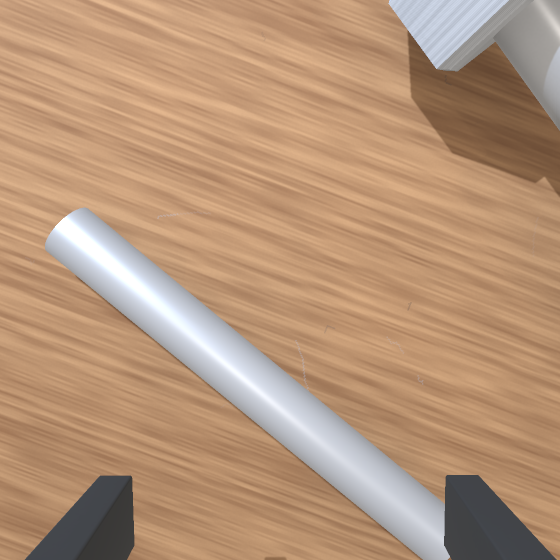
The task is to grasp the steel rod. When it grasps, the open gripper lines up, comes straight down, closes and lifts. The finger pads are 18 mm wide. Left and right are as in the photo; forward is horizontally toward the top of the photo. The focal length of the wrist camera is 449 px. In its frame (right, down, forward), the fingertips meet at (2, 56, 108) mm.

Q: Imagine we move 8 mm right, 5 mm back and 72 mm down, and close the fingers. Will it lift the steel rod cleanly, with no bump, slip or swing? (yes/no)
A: no

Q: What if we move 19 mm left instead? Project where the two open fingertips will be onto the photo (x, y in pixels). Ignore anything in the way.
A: (54, 510) and (363, 510)

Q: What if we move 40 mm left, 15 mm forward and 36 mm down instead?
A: (45, 397) and (278, 396)
